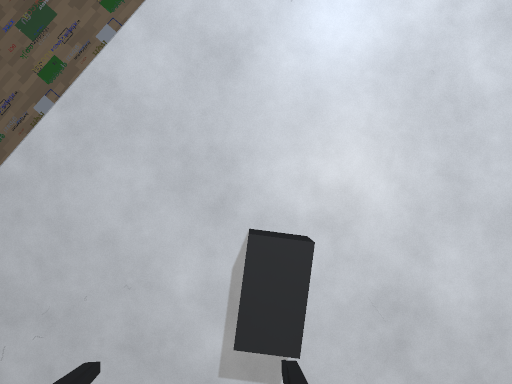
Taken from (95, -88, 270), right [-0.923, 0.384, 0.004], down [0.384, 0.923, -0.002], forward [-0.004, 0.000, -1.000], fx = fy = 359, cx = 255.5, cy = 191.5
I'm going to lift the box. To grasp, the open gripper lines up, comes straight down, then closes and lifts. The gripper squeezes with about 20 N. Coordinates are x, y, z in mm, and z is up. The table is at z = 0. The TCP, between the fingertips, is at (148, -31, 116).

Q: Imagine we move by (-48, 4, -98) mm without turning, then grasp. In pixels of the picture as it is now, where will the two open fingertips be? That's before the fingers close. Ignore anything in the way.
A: (226, 277) and (336, 277)

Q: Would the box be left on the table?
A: No.

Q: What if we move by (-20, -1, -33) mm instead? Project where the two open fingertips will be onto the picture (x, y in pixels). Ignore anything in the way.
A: (162, 319) and (310, 317)

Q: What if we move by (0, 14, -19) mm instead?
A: (128, 373) and (289, 372)

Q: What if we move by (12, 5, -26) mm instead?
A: (103, 360) and (258, 358)

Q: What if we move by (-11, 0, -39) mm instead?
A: (151, 323) and (294, 322)
